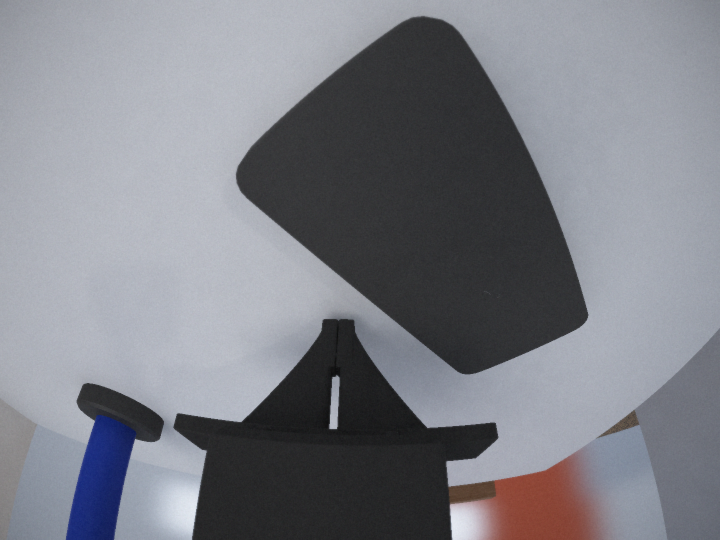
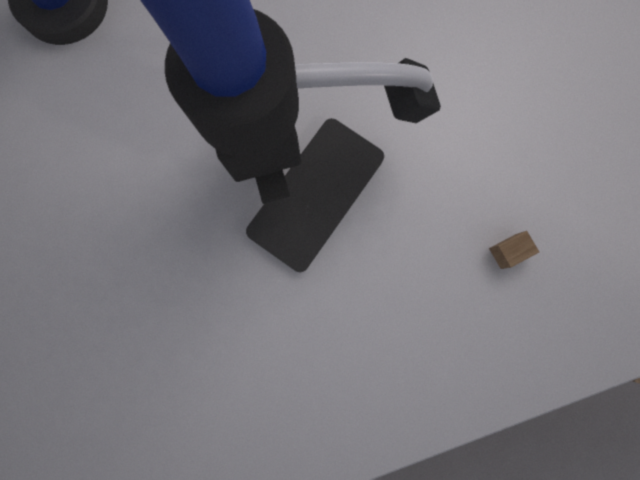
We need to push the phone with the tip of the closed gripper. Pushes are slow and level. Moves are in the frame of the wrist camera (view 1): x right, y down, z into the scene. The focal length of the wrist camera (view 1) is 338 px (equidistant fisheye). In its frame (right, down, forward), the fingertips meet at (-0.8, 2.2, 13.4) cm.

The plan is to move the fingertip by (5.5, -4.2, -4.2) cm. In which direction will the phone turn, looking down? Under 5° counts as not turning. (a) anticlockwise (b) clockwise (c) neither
b

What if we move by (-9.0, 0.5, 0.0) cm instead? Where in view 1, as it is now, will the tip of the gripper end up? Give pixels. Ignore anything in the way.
(147, 329)

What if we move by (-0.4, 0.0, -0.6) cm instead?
(327, 327)
